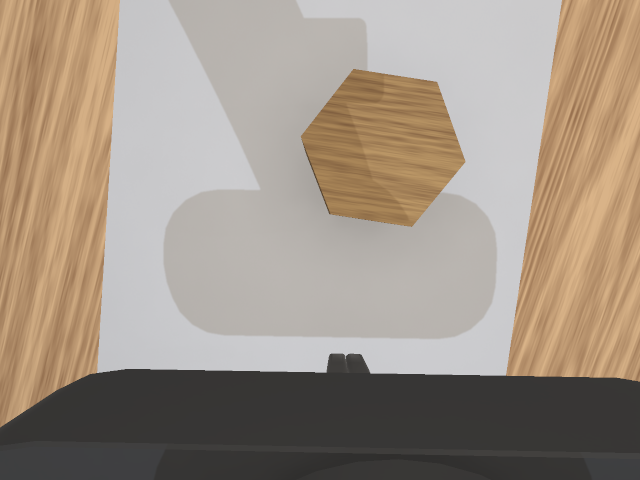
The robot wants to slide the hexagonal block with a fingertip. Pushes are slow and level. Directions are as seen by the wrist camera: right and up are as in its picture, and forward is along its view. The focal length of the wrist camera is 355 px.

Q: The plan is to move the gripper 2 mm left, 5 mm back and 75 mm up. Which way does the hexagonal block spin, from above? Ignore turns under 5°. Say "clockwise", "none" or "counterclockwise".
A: clockwise

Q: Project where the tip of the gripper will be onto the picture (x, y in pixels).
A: (342, 181)

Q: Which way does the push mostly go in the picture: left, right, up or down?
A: up

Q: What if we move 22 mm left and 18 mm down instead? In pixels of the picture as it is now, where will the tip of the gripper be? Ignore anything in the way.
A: (292, 403)

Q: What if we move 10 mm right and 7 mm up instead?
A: (369, 344)
